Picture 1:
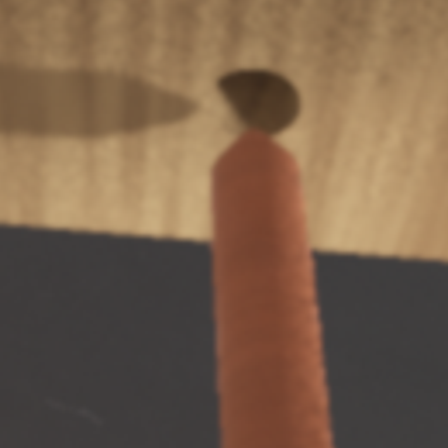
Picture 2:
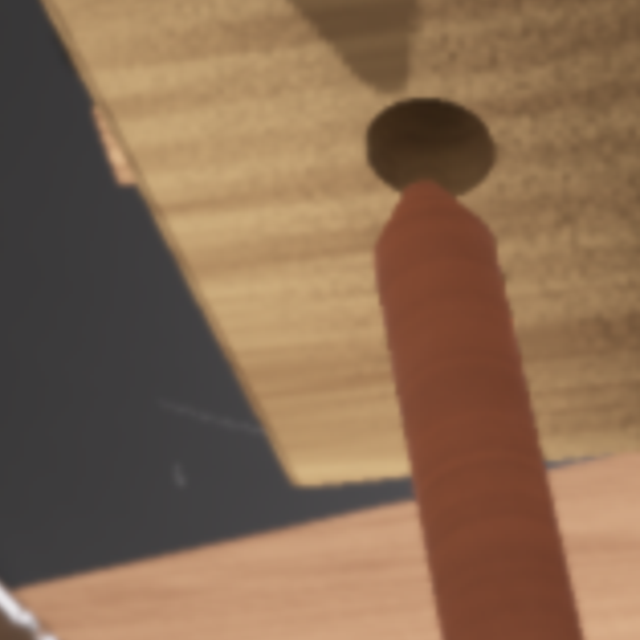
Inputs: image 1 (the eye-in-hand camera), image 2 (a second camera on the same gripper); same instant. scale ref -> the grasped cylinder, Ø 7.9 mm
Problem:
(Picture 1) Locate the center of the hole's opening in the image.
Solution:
x=253, y=104
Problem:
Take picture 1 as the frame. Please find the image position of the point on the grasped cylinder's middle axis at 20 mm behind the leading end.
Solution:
x=265, y=303
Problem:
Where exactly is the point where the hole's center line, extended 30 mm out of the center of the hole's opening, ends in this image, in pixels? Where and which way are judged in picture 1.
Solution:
x=248, y=391
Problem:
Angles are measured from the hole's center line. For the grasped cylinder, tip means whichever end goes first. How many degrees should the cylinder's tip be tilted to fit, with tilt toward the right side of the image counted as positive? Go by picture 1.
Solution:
4°
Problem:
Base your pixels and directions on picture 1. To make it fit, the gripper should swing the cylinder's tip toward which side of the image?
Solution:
Right
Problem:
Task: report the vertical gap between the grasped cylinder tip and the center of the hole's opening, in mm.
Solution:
4
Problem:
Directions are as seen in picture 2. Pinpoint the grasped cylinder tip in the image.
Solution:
x=422, y=198
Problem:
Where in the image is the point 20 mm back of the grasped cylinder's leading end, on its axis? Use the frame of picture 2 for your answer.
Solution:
x=473, y=446
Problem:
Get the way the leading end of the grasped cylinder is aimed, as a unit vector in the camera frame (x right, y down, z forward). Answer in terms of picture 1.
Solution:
[-0.07, -0.81, 0.58]
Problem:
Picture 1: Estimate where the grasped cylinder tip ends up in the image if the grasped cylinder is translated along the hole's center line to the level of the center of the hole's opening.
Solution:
x=253, y=107
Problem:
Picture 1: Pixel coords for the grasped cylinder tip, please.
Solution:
x=252, y=143
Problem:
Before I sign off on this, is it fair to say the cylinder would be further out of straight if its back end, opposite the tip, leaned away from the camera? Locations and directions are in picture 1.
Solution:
No
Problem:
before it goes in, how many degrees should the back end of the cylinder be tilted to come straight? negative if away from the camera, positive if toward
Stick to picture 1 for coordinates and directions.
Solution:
-10°
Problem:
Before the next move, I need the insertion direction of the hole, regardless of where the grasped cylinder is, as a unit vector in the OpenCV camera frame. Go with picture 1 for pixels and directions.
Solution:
[0.00, -0.90, 0.43]
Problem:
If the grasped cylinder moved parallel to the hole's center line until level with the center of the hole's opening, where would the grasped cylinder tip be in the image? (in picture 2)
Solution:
x=425, y=151
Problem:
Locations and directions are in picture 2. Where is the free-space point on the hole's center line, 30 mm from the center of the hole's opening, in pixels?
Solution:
x=411, y=529
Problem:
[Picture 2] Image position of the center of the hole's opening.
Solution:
x=429, y=150
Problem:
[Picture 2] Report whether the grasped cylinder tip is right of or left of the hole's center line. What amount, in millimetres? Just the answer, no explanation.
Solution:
0 mm
